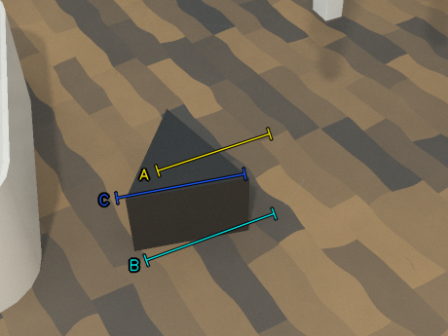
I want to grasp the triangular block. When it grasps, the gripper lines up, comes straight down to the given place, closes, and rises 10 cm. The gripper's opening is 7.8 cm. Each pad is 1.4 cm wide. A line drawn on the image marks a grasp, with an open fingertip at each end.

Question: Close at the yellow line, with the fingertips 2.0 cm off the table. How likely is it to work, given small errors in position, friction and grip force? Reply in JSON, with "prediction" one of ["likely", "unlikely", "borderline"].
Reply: {"prediction": "unlikely"}
